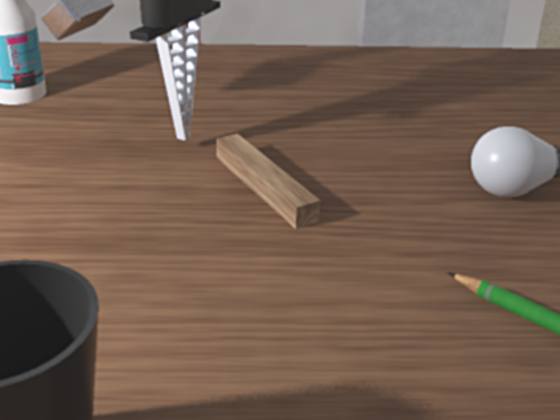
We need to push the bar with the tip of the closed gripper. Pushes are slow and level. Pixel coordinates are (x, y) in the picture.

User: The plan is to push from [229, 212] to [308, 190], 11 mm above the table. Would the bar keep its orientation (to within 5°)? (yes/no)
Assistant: no
